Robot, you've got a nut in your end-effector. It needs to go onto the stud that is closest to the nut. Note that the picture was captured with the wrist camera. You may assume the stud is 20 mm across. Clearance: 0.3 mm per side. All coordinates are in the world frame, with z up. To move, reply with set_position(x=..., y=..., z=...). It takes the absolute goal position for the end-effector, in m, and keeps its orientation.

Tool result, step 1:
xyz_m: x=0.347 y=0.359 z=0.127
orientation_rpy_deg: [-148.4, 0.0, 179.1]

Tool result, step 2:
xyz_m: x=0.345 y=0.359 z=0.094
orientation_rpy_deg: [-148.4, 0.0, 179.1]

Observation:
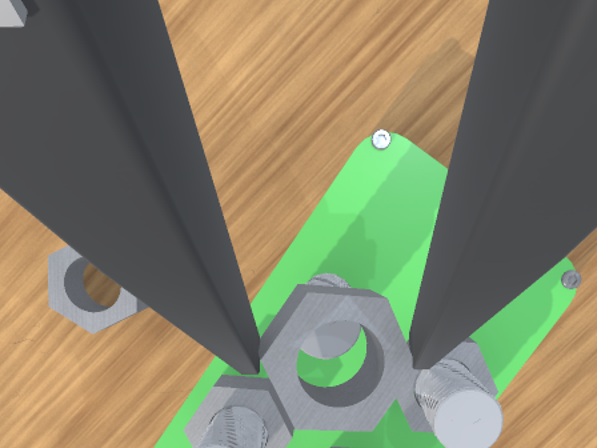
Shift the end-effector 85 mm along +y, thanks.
set_position(x=0.345, y=0.444, z=0.094)

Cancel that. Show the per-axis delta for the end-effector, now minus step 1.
x=-0.002 y=0.000 z=-0.033
